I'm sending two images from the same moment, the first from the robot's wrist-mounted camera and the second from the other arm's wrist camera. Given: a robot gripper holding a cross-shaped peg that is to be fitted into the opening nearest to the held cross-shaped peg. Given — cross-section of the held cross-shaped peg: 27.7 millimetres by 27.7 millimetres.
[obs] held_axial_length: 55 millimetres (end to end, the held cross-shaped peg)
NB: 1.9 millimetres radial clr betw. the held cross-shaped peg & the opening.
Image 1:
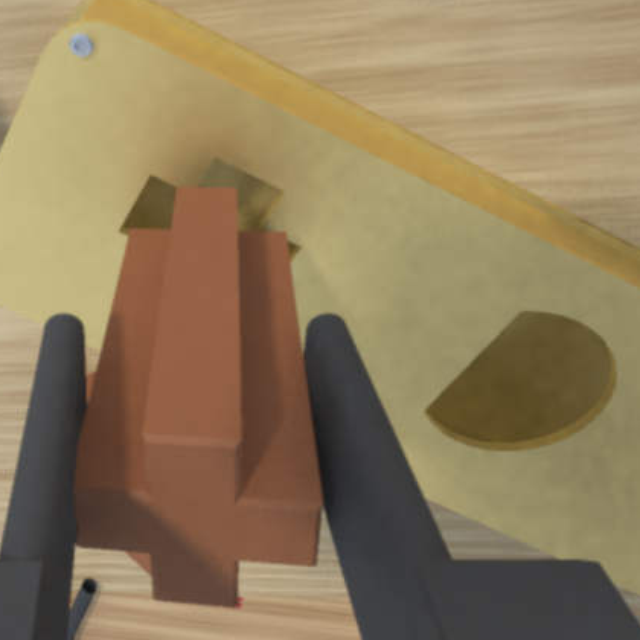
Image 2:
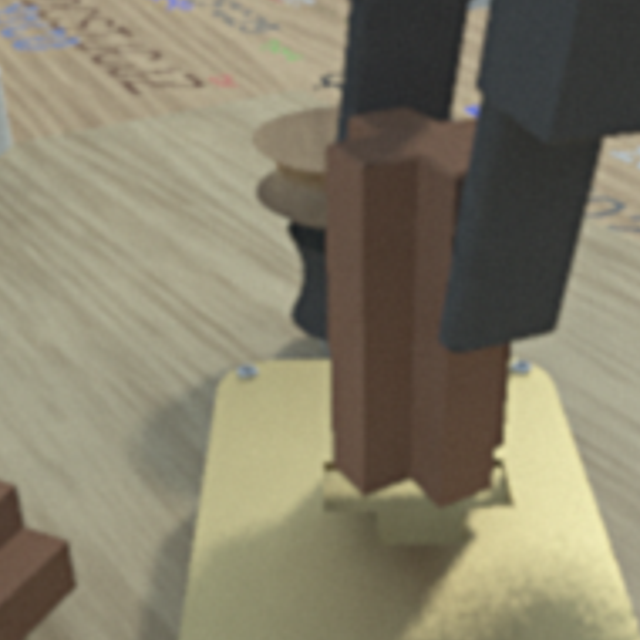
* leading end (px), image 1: [207, 252]
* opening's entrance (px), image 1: [208, 239]
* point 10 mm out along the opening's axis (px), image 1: [207, 270]
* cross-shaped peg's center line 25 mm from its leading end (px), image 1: [202, 346]
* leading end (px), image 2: [419, 458]
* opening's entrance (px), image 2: [416, 483]
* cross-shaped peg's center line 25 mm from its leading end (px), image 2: [423, 326]
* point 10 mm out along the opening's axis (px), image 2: [418, 435]
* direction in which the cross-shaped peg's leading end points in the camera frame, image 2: [-0.02, 0.85, 0.53]
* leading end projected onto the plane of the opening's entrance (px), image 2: [418, 482]
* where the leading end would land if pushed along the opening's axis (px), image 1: [208, 237]
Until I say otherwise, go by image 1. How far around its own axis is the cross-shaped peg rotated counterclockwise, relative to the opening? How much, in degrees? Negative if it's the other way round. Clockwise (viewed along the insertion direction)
28.4
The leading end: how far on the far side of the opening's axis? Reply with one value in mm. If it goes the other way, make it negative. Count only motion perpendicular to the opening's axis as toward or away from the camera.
-0.5
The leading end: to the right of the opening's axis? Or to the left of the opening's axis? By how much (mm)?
0.1 mm left
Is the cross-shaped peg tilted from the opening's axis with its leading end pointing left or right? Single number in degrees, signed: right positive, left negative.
0.0
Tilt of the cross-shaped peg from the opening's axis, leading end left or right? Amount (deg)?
0.0°
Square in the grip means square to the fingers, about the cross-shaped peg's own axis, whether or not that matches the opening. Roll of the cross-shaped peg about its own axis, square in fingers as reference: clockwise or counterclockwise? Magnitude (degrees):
2.9° counterclockwise
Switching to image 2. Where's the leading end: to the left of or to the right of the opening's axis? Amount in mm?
0.3 mm right
